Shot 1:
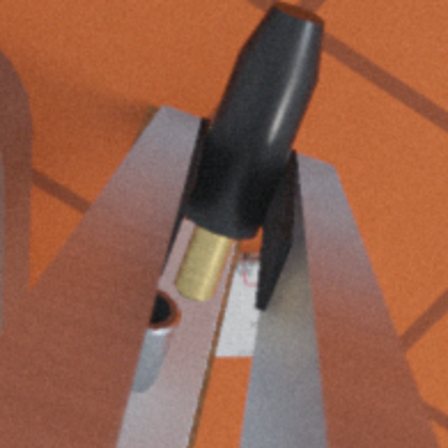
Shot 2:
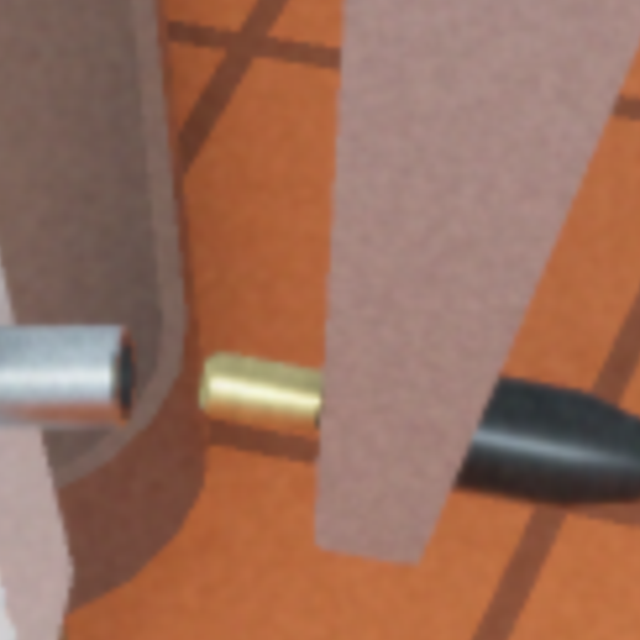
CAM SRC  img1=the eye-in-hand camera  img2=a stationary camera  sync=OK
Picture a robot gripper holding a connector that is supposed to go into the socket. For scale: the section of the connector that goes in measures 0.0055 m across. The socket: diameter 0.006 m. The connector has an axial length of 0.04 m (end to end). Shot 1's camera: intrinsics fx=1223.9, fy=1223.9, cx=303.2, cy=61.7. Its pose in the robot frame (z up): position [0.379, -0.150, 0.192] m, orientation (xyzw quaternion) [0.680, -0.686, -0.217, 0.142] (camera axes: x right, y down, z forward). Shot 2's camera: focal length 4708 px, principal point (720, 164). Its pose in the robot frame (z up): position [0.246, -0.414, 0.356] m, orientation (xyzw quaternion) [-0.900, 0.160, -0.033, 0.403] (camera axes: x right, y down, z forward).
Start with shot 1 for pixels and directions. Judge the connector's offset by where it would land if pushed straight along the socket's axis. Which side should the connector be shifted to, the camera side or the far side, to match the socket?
The far side, 3.4 mm.
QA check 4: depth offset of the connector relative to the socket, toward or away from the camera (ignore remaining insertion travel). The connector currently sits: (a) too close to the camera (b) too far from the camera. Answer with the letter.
a
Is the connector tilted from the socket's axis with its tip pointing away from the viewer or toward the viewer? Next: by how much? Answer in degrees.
Toward, 16°
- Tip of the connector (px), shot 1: (191, 293)
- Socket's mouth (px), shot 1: (149, 307)
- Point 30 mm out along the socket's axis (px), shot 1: (216, 135)
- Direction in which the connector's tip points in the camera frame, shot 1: [-0.35, 0.90, 0.24]
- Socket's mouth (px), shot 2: (125, 376)
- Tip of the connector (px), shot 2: (202, 380)
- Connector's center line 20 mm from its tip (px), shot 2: (429, 422)
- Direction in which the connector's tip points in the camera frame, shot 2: [-0.98, -0.19, -0.10]
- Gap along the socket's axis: 8.0 mm
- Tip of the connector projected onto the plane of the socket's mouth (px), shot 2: (111, 381)
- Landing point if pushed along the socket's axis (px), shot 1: (174, 336)
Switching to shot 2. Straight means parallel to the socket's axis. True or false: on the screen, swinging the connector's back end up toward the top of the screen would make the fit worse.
False
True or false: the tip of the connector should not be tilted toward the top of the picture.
True
